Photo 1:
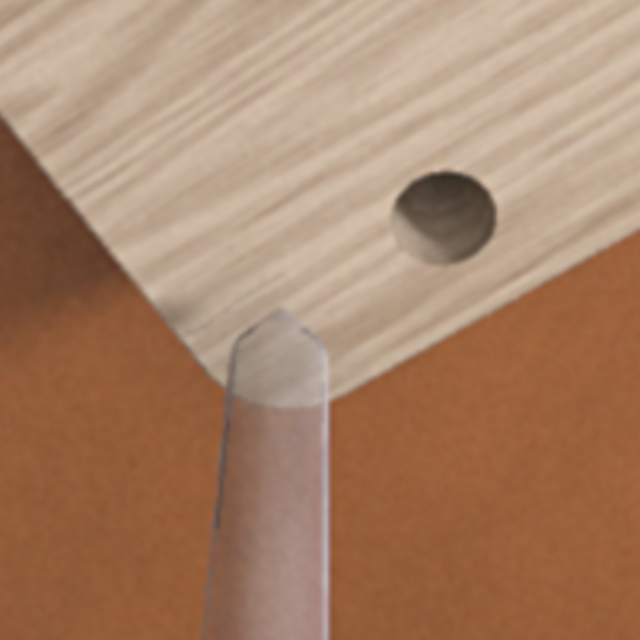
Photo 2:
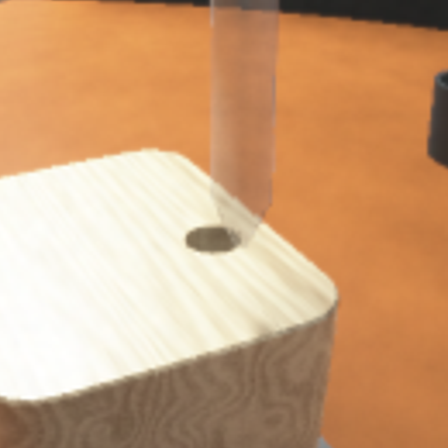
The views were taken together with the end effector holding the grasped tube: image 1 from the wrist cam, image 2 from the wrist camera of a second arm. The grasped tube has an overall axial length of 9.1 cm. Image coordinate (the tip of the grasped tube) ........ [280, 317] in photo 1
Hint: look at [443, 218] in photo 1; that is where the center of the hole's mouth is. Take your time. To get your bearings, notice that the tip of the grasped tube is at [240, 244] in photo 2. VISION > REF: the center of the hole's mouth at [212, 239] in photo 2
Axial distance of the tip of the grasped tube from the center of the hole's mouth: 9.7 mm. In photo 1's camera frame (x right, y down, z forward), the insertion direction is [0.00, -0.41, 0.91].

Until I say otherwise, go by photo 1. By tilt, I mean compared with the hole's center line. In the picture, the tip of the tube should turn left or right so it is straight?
left
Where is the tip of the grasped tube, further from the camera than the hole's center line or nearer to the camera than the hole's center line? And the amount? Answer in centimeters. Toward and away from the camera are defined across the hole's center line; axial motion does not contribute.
0.42 cm further
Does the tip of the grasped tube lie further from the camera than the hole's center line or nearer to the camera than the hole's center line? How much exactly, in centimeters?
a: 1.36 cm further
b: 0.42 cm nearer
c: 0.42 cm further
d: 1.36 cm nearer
c
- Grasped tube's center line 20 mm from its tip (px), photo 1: [275, 423]
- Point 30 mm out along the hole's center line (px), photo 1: [478, 362]
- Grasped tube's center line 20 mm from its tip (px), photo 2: [243, 143]
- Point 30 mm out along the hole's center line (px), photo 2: [213, 101]
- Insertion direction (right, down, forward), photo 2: [0.06, 0.88, 0.48]
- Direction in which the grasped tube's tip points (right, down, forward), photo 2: [0.07, 0.85, 0.52]
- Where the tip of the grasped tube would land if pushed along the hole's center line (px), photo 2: [238, 290]
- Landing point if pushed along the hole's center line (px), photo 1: [278, 273]
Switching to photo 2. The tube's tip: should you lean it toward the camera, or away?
toward
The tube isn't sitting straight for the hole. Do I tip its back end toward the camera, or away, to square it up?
Away
